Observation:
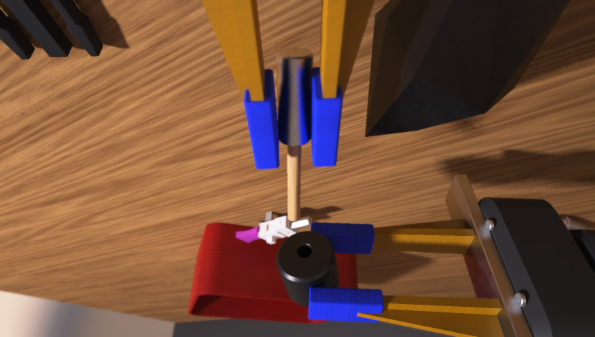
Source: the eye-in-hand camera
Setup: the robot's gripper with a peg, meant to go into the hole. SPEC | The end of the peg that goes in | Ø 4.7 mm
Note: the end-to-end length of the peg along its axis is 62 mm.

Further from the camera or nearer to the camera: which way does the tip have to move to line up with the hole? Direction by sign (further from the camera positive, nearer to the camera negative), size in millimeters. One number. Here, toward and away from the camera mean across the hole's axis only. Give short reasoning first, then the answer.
Tip at (293, 217), hole at (304, 250)
Gap along the axis ≈ 20.1 mm
Pushed straight in, it lands at (302, 247)
Its miss has a component of 3.9 px further from the camera
Scale that way ≈ 2.03 px/mm
Offset = 3.9 / 2.03 = 1.9 mm
=> -1.9

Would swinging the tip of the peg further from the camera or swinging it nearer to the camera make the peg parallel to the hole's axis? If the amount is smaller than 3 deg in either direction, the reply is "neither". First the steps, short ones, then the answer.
If it were straight, the peg would be seen about 40° from end-on
It's seen about 49° from end-on
Its tail end leans 49 - 40 = 9° further from the camera, so its tip points nearer to the camera
=> Further

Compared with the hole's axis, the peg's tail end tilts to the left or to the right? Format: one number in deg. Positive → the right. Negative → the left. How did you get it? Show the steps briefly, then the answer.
Tip at (293, 217)
50 mm back along its center line: (294, 91)
If it were straight, that would be at (263, 108)
The difference has a component of 35.7 px to the right
At about 3.39 px/mm, that's 35.7 / 3.39 = 10.5 mm
Its tail end leans asin(10.5 / 50) = 12° that way, so its tip points to the left
=> 12

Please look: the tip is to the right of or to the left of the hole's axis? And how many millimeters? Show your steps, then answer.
Tip at (293, 217), hole at (304, 250)
Gap along the axis ≈ 20.1 mm
Pushed straight in, it lands at (302, 247)
Its miss has a component of 1.2 px to the left
Scale that way ≈ 2.42 px/mm
Offset = 1.2 / 2.42 = 0.5 mm
=> Left, 0.5 mm

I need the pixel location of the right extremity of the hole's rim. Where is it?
(311, 248)

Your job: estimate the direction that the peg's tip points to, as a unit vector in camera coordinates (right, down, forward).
[-0.01, 0.83, 0.55]

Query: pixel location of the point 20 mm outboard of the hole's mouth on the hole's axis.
(296, 220)
